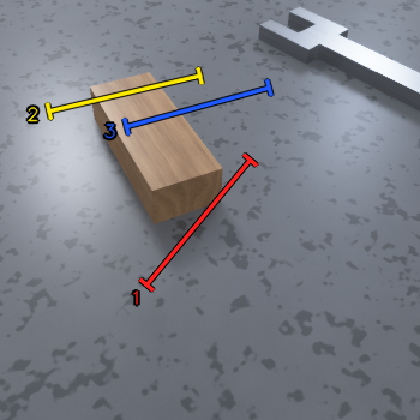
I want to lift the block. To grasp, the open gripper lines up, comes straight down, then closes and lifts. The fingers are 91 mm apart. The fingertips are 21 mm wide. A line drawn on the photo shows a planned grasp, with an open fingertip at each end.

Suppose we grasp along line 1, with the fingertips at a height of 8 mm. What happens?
It slips out as the fingers close.
